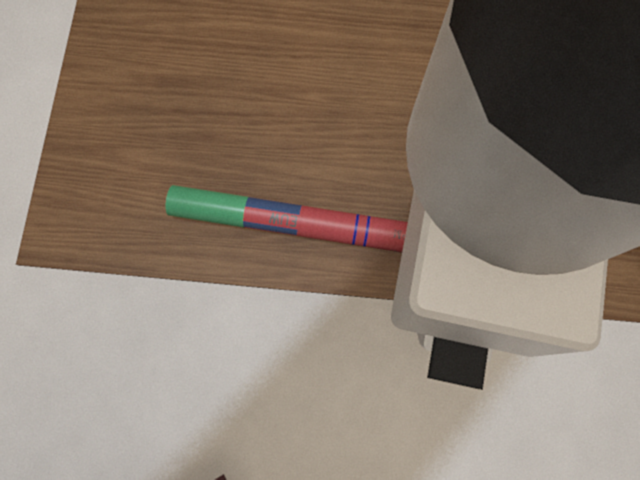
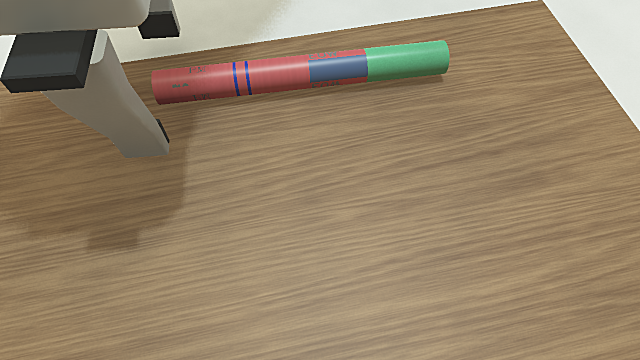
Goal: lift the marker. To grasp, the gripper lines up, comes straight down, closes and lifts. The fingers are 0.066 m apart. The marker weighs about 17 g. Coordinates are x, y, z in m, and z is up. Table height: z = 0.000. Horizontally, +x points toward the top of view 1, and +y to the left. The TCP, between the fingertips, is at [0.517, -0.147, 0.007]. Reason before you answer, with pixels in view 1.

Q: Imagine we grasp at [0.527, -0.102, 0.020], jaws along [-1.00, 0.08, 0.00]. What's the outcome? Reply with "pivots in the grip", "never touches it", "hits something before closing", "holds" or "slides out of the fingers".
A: Open fingertips: [349, 289] and [358, 160]
Their height above the table: 0.020 m
Way in: clear.
Between the pads: nothing. They close 0.004 m short of it.
Answer: never touches it
